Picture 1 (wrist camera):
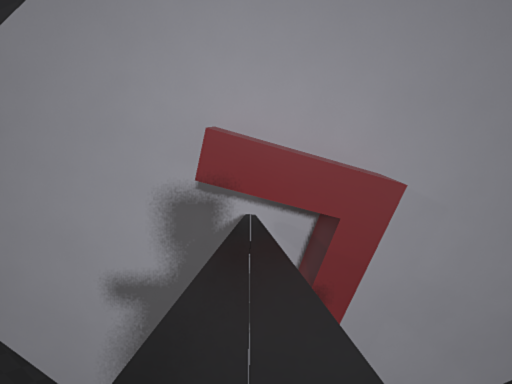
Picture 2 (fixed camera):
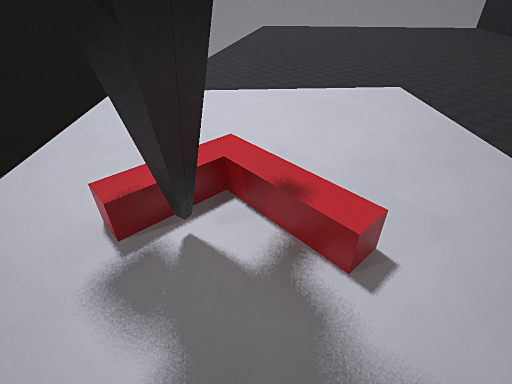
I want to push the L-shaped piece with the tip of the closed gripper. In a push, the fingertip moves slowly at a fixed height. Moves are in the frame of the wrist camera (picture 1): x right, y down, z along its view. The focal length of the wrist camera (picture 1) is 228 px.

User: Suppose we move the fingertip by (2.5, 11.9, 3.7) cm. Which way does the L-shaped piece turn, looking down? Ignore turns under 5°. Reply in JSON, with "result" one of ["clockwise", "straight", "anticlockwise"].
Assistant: {"result": "straight"}

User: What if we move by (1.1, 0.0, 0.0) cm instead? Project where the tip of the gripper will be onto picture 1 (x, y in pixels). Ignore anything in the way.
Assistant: (267, 219)

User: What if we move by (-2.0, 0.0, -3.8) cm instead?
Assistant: (204, 229)
